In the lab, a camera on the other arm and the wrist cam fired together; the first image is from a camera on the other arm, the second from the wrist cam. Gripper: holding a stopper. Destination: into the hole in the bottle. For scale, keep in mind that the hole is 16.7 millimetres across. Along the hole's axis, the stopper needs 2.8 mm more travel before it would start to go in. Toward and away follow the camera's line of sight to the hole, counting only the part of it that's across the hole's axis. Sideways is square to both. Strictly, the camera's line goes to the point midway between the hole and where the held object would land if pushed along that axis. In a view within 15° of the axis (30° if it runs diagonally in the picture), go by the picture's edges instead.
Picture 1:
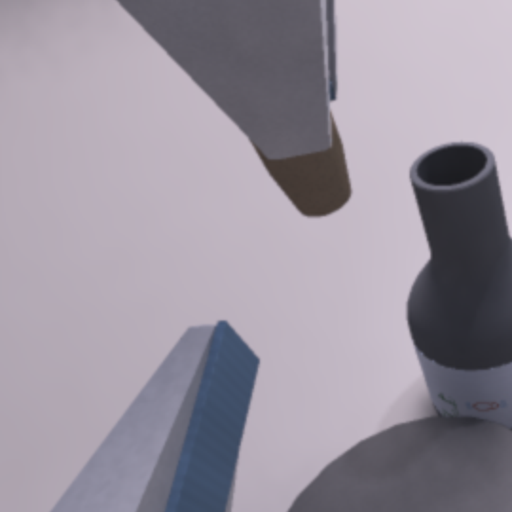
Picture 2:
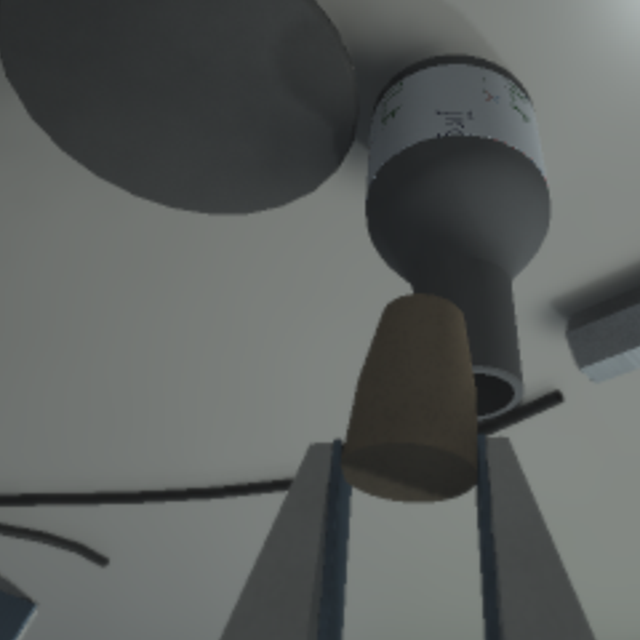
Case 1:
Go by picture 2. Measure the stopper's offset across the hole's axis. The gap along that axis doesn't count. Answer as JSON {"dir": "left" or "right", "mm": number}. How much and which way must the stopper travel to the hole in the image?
{"dir": "right", "mm": 6.9}
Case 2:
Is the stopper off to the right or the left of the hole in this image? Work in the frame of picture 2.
The left
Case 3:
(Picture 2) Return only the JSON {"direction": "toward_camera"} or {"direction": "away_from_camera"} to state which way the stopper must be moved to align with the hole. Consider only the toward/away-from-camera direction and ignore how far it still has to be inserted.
{"direction": "away_from_camera"}
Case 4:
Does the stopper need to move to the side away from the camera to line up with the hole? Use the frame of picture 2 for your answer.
Yes
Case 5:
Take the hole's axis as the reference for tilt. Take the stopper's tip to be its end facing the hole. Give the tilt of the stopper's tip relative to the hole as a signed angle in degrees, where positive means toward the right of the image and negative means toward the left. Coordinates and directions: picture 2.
+5°
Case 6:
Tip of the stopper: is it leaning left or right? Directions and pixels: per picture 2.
Right.
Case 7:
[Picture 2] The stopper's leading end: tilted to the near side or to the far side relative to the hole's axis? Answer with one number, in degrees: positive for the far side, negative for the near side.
3
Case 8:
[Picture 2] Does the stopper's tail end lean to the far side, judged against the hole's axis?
no
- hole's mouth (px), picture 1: [451, 164]
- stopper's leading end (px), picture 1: [324, 198]
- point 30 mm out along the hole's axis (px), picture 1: [425, 49]
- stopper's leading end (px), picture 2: [423, 320]
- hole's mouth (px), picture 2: [468, 396]
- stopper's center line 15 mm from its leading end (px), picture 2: [414, 411]
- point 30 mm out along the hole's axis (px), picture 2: [478, 569]
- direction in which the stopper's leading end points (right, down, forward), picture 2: [0.04, -0.76, 0.64]
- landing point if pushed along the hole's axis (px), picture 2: [423, 304]
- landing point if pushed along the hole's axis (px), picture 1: [328, 208]
